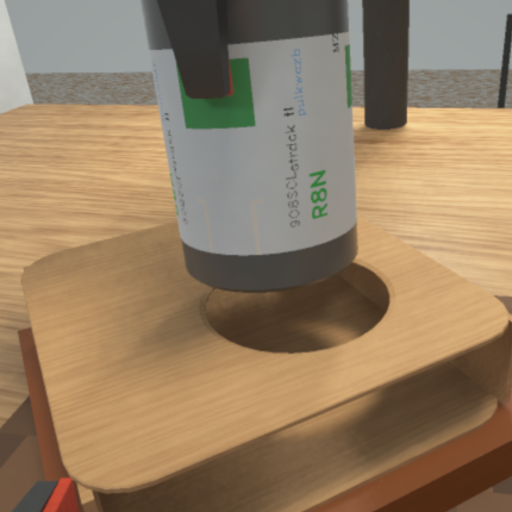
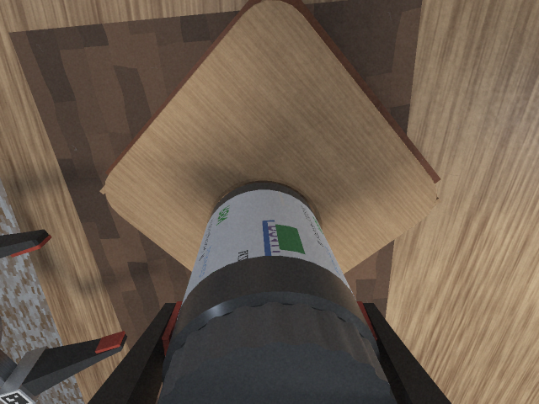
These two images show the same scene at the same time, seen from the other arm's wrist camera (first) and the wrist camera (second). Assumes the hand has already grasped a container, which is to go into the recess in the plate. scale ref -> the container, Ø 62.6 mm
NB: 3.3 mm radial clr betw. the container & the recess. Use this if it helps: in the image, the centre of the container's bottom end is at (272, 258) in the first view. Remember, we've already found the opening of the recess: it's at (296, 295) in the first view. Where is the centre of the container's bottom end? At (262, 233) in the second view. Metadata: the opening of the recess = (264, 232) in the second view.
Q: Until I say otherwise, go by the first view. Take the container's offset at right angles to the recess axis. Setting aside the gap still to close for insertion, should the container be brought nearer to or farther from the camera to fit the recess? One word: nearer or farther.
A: nearer

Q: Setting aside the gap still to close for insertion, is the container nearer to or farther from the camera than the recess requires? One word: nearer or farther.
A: farther

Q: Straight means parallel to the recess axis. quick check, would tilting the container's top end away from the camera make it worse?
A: yes

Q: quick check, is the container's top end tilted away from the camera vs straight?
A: yes
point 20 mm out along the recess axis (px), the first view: (293, 247)
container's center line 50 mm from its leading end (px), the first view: (257, 118)
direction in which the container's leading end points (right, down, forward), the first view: [0.08, 0.91, 0.40]
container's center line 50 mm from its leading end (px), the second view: (266, 289)
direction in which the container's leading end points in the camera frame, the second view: [-0.06, -0.37, 0.93]
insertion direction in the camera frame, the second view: [0.04, -0.41, 0.91]
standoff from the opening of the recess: 15.0 mm
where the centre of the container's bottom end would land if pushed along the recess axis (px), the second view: (263, 220)
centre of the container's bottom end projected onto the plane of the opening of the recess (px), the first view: (275, 293)
